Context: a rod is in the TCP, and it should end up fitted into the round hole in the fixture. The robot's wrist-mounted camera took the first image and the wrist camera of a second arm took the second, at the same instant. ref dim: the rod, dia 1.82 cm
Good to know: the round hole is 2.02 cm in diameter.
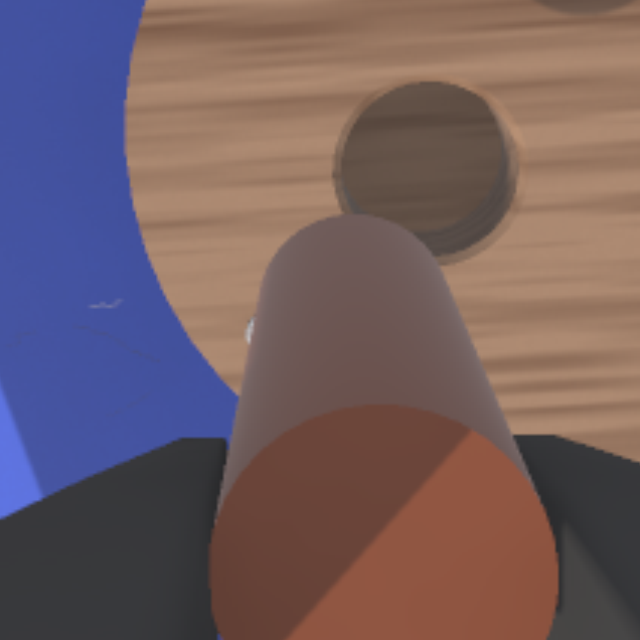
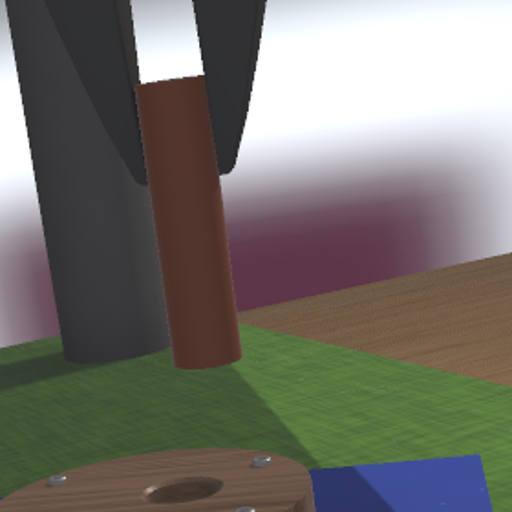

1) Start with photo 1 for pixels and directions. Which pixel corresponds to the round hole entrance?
[430, 170]
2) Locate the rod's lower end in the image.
[353, 309]
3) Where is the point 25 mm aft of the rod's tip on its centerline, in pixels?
[360, 369]
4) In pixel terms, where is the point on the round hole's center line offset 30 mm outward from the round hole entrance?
[456, 216]
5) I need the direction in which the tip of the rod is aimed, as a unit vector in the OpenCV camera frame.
[0.06, -0.07, 1.00]
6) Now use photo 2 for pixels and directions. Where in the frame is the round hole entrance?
[182, 490]
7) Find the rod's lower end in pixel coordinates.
[207, 360]
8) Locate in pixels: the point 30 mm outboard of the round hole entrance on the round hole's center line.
[165, 380]
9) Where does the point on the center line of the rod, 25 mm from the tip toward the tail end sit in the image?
[195, 266]
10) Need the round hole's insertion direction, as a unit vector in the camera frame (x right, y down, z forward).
[0.15, 0.96, 0.23]
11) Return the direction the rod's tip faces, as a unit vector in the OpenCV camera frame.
[0.14, 0.95, 0.27]
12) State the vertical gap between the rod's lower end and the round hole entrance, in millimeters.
32.5
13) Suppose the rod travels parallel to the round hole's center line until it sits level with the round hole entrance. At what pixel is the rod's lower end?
[224, 477]
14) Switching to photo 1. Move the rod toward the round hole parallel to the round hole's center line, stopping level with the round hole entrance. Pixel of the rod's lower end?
[343, 243]
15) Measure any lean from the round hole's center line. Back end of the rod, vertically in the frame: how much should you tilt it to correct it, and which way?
2°, down
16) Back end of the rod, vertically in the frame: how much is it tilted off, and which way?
2°, up
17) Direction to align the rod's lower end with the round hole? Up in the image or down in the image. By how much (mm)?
8.5 mm up
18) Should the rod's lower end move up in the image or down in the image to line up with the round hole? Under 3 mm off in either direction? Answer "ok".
Up
